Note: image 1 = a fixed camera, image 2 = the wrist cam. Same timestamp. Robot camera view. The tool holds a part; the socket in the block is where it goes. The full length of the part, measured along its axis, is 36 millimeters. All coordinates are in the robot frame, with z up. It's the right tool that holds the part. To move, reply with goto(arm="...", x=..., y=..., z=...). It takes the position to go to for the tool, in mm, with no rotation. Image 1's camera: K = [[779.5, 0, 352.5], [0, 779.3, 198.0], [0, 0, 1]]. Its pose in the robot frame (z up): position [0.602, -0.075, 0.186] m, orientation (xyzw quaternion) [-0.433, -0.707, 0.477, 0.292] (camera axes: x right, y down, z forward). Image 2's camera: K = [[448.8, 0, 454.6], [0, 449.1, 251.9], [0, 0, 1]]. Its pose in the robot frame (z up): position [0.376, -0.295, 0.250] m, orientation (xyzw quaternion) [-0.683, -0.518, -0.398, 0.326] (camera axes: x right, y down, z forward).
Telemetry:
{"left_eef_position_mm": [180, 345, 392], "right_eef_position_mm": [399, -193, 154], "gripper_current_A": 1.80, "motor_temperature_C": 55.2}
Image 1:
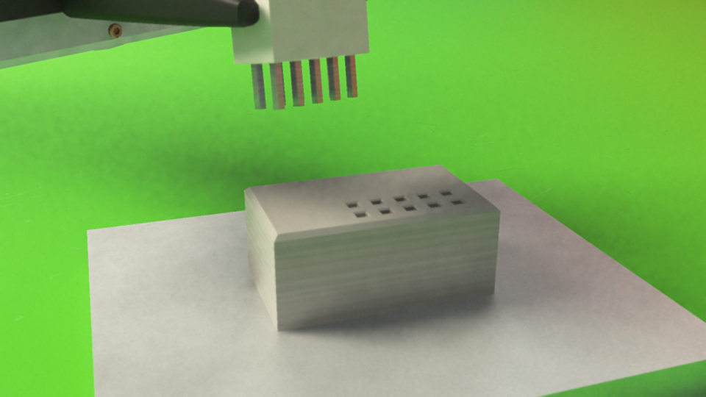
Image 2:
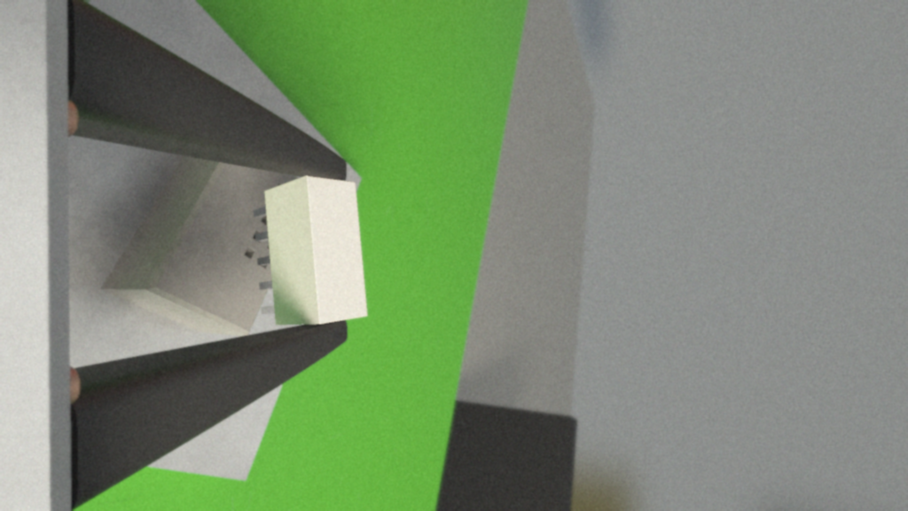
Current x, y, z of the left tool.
[180, 345, 392]

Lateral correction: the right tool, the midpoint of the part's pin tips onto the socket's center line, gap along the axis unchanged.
goto(arm="right", x=391, y=-163, z=154)

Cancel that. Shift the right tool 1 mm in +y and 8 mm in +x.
goto(arm="right", x=407, y=-192, z=154)
